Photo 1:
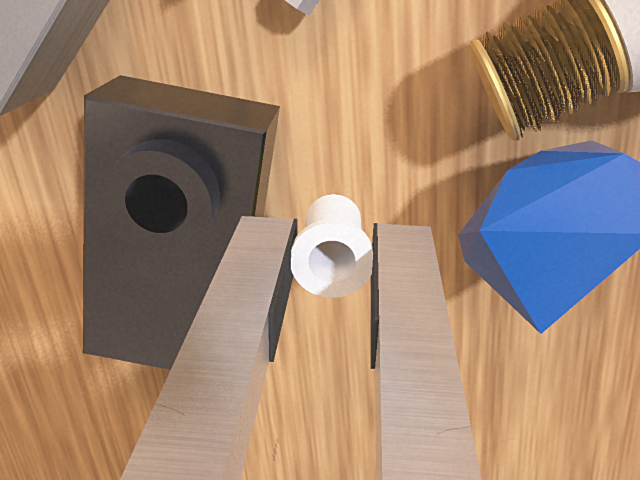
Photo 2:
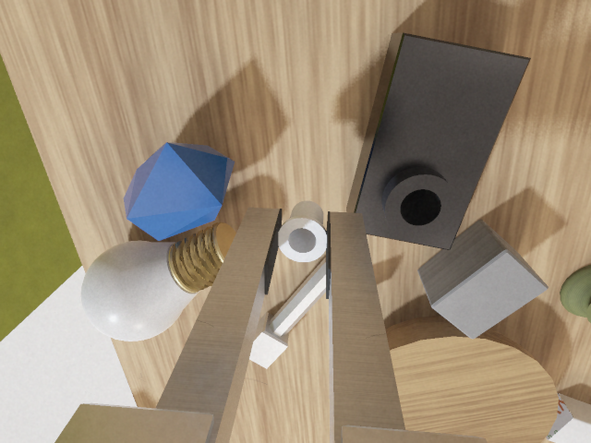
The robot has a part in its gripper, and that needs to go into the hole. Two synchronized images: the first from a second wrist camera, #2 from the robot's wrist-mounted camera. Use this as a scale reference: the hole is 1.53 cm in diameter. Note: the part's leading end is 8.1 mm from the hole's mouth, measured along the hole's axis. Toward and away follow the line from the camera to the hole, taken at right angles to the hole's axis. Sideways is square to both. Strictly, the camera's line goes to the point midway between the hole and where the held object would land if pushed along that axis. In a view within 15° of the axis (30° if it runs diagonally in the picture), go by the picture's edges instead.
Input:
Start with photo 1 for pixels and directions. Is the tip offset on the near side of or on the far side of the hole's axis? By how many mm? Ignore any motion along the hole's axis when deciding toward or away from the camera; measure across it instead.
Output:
19.8 mm to the near side

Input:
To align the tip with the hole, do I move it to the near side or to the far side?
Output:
Far side

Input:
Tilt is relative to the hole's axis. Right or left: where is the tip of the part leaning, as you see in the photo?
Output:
left
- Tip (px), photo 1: (333, 219)
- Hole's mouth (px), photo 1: (156, 204)
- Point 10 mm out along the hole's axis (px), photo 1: (142, 221)
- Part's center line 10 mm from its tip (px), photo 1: (332, 239)
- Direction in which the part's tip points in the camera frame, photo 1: [0.03, -0.44, 0.90]
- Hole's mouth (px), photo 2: (420, 207)
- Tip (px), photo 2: (307, 215)
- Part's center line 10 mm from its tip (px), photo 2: (304, 227)
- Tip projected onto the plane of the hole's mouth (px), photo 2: (308, 206)
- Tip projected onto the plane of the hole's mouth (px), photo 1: (335, 205)
